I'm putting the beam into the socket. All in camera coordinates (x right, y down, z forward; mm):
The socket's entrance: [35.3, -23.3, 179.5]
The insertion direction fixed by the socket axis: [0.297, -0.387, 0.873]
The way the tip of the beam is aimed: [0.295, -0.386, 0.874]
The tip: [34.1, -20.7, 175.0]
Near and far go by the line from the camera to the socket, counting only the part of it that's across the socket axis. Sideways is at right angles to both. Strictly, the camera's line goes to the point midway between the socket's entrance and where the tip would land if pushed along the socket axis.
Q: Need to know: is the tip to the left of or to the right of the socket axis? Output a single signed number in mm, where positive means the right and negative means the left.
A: 0.5

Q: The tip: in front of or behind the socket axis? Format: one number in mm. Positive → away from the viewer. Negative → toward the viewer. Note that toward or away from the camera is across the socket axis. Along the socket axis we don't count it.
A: 0.4

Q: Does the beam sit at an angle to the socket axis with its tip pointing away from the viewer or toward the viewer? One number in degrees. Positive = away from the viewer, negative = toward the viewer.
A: 0

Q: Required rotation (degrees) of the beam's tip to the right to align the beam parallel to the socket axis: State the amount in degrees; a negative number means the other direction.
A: 0
